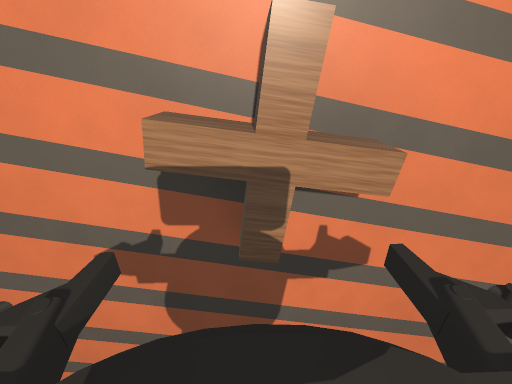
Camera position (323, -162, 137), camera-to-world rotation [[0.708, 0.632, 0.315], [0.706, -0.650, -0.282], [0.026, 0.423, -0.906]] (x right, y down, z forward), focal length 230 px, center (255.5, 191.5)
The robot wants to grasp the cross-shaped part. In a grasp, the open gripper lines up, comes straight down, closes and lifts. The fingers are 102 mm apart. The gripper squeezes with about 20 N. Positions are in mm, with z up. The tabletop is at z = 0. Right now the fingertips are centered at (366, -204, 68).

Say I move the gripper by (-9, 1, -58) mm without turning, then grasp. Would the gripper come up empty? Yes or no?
Yes

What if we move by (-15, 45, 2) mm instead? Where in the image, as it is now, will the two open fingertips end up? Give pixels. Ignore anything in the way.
(153, 153) and (493, 146)

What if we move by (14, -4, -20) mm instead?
(161, 254) and (373, 248)

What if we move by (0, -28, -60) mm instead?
(142, 222) and (299, 218)

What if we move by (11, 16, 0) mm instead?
(168, 255) and (438, 247)
